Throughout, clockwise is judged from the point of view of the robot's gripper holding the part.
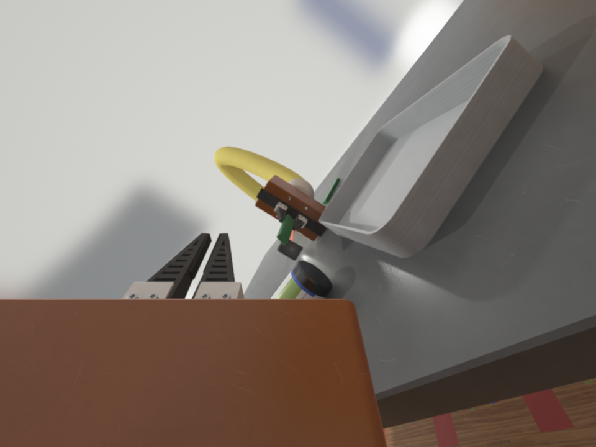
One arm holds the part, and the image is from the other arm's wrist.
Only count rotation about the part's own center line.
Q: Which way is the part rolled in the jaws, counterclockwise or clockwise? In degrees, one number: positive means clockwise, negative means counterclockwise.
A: -17
